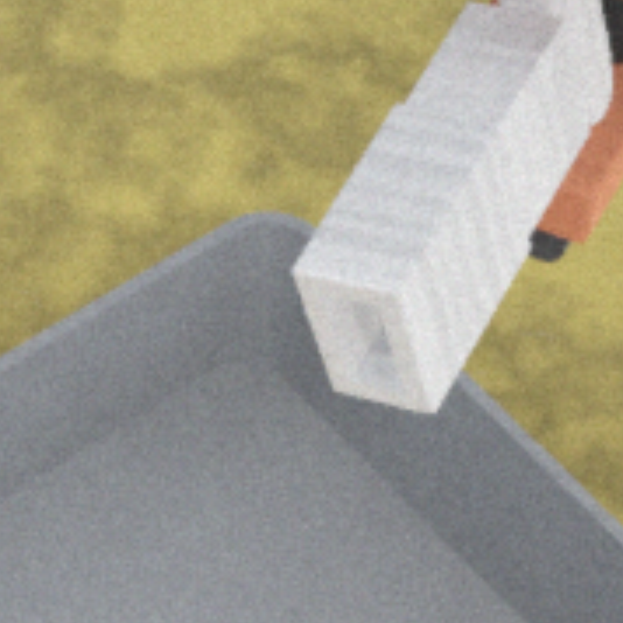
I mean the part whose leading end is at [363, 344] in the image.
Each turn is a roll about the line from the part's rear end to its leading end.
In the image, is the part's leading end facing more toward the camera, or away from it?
Toward

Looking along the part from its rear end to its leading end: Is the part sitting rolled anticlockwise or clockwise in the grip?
Clockwise
